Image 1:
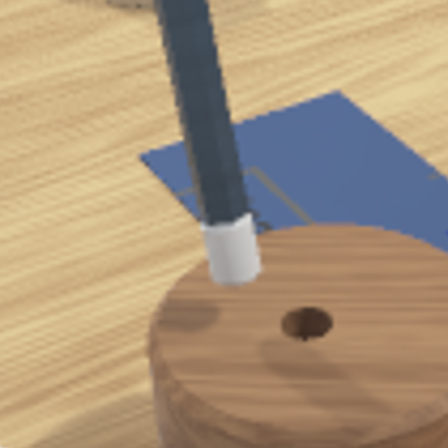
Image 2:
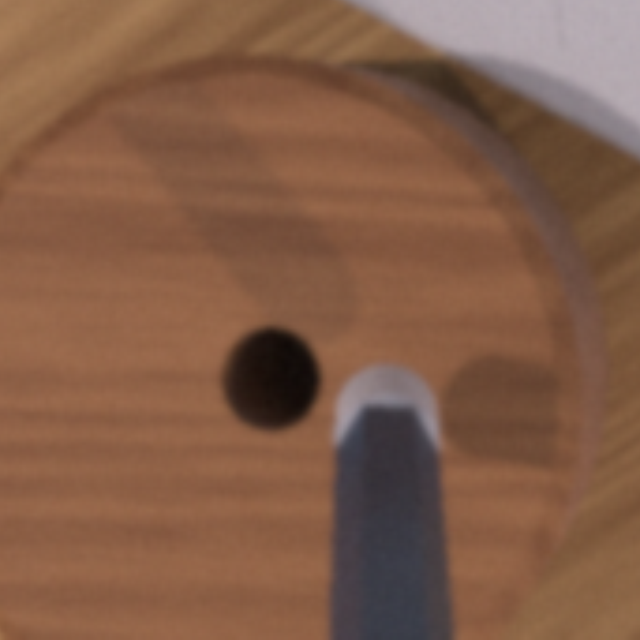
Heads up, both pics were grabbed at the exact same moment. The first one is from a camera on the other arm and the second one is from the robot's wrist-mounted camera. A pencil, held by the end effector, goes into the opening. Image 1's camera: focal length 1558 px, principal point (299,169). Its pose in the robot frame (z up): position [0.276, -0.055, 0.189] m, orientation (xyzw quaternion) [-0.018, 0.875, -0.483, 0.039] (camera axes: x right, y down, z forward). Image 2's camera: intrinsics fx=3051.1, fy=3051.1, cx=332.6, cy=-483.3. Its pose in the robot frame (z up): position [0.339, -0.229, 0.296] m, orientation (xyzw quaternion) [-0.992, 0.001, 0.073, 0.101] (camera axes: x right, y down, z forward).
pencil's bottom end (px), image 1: (237,278)
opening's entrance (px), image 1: (306,323)
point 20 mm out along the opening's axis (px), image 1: (300,217)
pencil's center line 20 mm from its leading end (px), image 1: (213,160)
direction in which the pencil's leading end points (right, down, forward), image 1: [0.17, 0.92, 0.35]
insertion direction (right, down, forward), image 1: [0.05, 0.85, 0.53]
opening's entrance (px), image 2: (271,378)
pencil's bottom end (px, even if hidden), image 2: (386,411)
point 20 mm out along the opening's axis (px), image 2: (227,398)
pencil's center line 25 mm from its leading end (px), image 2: (388,507)
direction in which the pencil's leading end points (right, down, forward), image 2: [0.01, 0.02, 1.00]
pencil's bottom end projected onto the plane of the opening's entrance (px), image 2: (397,403)
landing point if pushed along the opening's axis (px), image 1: (241,316)
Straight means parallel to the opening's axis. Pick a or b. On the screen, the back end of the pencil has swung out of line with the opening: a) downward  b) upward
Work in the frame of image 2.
a
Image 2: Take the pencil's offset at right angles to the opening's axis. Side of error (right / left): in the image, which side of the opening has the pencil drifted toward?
Right
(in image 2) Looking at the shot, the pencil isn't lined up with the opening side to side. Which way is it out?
Right
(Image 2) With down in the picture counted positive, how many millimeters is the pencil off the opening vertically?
1.9 mm
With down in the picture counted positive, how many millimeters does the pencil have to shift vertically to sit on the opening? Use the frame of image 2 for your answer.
-1.9 mm
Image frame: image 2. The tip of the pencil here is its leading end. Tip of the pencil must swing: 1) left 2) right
2
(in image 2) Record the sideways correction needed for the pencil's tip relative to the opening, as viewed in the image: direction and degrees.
Right, 8°
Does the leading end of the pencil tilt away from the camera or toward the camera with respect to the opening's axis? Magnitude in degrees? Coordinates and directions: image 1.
11° toward
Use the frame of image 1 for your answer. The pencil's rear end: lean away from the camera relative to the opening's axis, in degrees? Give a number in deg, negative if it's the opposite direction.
+11
